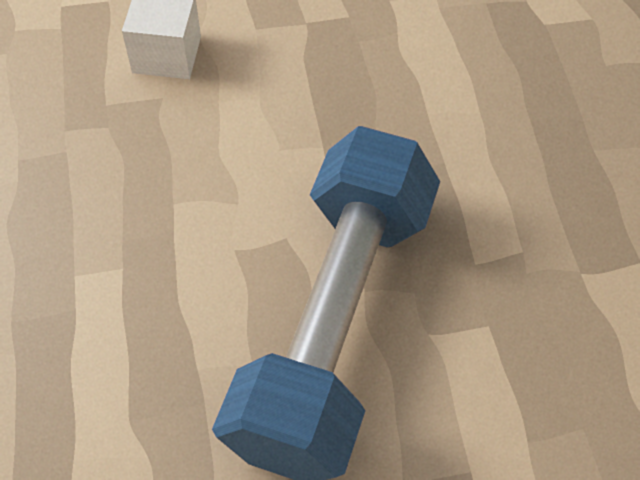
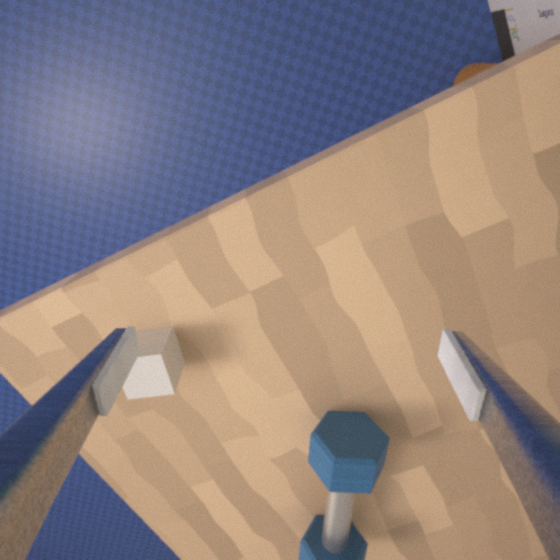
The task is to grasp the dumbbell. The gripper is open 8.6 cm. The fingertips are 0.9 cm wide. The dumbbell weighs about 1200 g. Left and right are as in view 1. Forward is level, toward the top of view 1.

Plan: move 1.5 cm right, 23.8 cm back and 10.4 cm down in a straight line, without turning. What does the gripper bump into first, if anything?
Nothing
